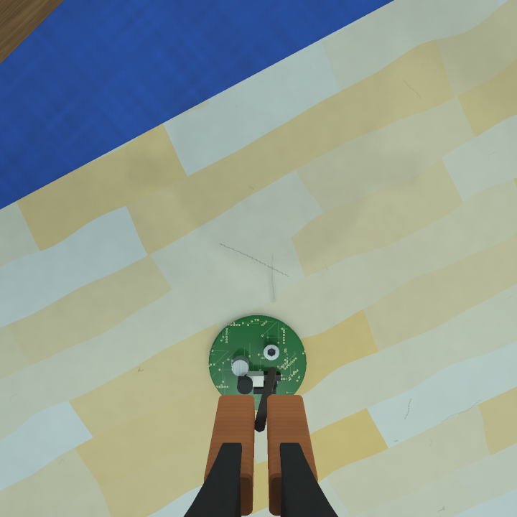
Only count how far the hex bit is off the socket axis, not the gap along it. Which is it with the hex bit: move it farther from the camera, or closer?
Move it farther from the camera, 2.3 mm.
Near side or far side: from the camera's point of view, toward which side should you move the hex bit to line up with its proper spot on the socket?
Far side
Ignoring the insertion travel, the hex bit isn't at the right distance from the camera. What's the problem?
It's too close to the camera.
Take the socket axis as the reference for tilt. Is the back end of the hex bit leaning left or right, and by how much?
Left, 8°
